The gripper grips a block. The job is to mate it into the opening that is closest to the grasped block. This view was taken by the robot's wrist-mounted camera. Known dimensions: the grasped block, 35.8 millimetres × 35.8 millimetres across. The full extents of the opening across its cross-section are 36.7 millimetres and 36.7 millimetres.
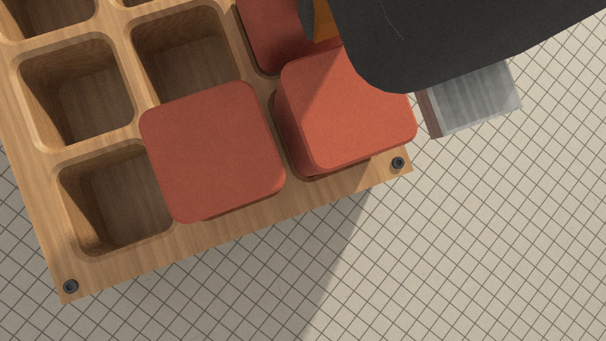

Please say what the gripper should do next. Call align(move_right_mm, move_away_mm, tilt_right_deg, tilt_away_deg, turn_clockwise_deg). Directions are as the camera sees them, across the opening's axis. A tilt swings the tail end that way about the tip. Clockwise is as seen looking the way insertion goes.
align(0.2, -0.4, 0, 0, 0)

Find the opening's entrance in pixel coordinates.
(288, 22)

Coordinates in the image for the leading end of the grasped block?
(288, 21)

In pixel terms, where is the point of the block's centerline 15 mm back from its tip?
(291, 6)

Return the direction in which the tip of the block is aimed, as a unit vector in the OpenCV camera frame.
[-0.12, 0.04, 0.99]

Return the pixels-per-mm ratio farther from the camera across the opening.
2.4

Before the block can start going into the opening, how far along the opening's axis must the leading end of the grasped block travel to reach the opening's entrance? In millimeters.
0.2 mm

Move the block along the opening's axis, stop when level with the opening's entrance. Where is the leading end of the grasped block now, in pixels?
(288, 21)

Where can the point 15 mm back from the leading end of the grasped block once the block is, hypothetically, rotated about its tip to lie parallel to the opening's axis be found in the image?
(291, 6)
